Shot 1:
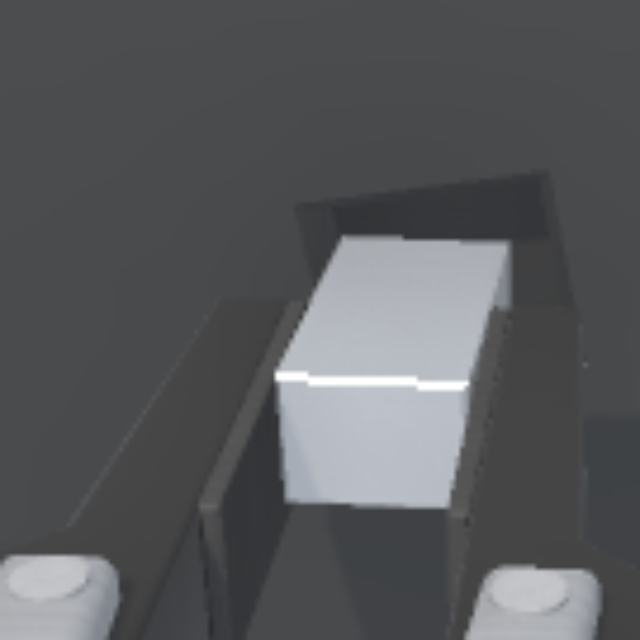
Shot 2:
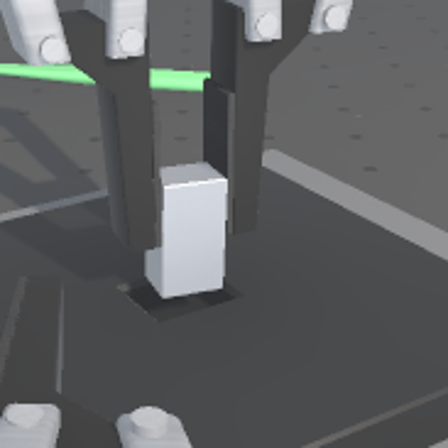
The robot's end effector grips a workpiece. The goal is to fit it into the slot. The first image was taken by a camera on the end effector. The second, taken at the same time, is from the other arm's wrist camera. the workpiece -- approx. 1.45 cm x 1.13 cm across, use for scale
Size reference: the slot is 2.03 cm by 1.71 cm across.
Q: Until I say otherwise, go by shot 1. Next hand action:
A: Roll the workpiece 10 deg counterclockwise, as seen from its rear end. Then push it straight in.
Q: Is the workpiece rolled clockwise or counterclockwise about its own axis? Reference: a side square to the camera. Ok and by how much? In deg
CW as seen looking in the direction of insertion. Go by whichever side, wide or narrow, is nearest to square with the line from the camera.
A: counterclockwise, 19 deg
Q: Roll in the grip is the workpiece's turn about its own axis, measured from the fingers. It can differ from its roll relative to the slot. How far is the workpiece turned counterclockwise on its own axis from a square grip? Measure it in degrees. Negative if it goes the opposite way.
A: 0
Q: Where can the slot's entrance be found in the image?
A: (442, 287)
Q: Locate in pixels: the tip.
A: (428, 295)
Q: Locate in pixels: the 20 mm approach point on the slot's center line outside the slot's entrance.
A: (413, 392)
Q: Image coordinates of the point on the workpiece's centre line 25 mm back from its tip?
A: (377, 434)
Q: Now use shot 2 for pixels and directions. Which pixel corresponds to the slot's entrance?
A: (179, 290)
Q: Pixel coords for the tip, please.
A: (183, 283)
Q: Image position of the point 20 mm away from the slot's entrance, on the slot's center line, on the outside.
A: (178, 211)
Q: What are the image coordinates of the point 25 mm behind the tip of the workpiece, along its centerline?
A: (185, 180)
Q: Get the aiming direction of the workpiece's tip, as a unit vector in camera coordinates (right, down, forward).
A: [0.00, 0.89, 0.46]
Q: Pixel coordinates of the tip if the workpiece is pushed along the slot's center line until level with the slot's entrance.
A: (183, 290)
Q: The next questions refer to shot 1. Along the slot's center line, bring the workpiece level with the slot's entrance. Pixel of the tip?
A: (431, 287)
